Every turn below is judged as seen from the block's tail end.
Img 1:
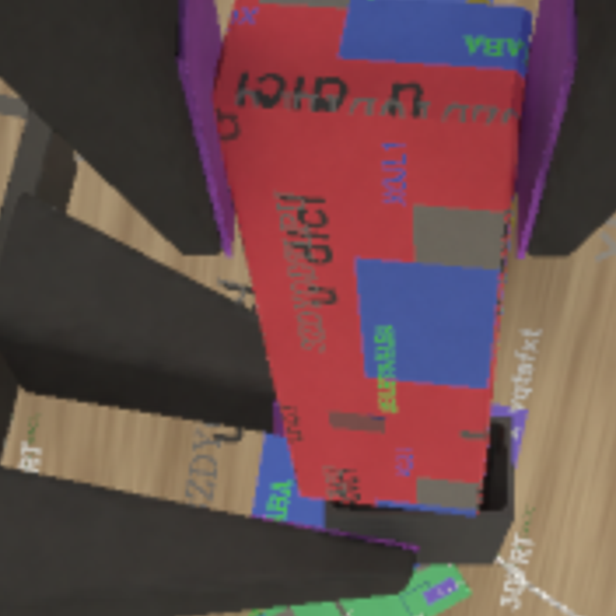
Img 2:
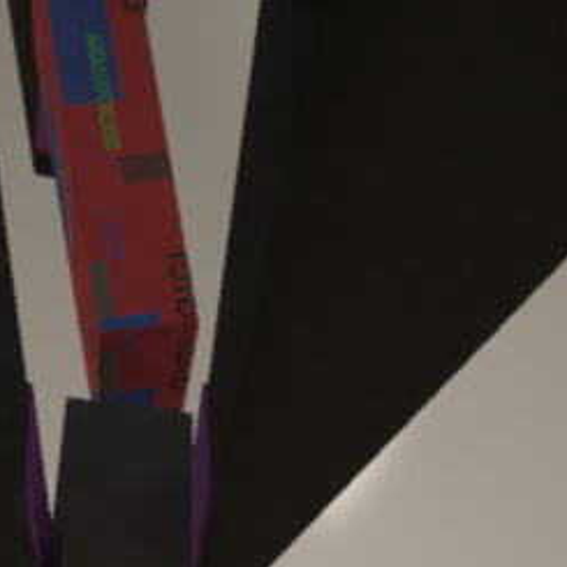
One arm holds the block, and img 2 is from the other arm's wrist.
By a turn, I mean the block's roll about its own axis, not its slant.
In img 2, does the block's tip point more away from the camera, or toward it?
toward
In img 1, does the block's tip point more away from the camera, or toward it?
away
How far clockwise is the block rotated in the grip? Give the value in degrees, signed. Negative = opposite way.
8
